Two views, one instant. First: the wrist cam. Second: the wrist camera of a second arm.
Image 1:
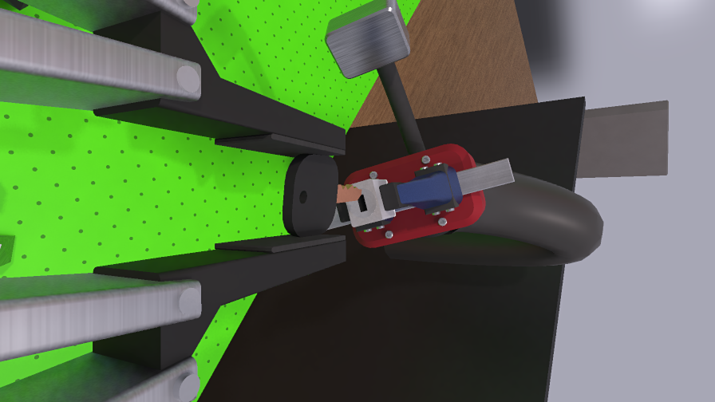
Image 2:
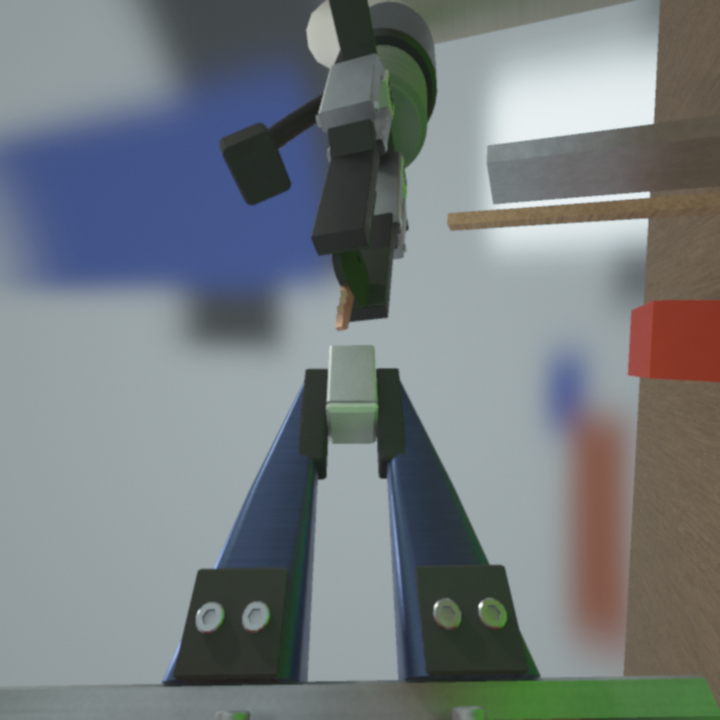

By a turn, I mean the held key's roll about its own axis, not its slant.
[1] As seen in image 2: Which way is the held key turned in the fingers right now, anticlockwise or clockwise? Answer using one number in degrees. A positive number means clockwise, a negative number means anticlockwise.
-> -8
